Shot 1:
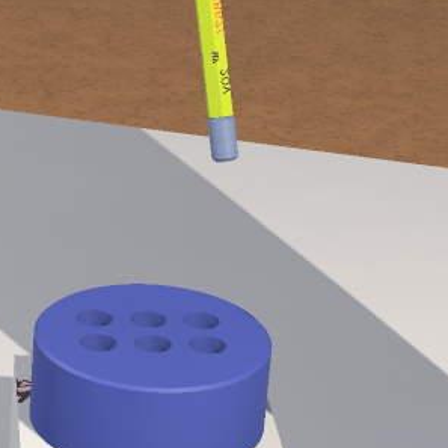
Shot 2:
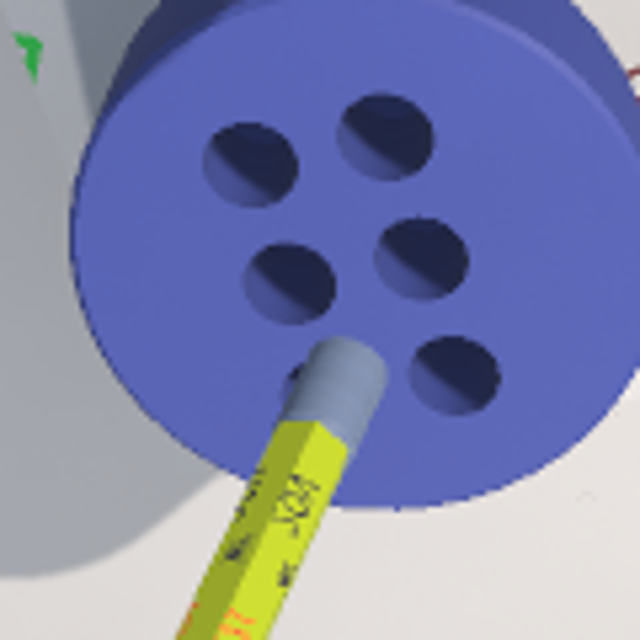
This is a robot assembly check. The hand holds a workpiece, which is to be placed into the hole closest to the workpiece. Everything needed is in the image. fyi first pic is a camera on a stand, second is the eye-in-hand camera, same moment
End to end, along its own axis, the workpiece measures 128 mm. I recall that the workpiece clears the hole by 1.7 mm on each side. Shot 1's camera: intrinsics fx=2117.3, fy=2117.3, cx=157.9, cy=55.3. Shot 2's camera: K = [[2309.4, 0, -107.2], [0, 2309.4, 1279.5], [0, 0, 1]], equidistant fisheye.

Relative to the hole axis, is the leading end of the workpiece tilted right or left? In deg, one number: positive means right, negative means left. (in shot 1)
11
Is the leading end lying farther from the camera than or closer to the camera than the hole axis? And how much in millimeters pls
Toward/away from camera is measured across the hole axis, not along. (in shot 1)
Farther, 0.5 mm
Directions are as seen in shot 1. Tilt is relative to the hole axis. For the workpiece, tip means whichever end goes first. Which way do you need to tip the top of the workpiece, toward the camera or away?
toward
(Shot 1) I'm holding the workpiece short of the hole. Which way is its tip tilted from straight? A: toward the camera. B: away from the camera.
A
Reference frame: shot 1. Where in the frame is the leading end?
(225, 160)
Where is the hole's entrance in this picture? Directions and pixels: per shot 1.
(207, 344)
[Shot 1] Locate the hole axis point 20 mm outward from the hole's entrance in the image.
(212, 282)
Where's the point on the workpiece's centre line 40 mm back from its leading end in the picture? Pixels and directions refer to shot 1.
(209, 20)
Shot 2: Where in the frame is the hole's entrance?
(385, 137)
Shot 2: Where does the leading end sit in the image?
(351, 362)
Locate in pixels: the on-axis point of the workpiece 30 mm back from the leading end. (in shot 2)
(249, 580)
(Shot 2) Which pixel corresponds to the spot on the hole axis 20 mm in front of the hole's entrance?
(377, 206)
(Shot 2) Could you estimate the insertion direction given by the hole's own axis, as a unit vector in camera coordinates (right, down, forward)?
[0.22, -0.76, 0.61]
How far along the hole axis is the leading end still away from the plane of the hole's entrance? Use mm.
57.8 mm
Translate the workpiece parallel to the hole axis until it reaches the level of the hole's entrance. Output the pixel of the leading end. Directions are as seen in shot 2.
(380, 133)
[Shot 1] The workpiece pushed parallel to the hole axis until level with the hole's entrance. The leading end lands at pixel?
(209, 344)
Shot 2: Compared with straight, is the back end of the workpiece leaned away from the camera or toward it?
Away from the camera
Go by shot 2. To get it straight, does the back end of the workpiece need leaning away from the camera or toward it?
Toward the camera
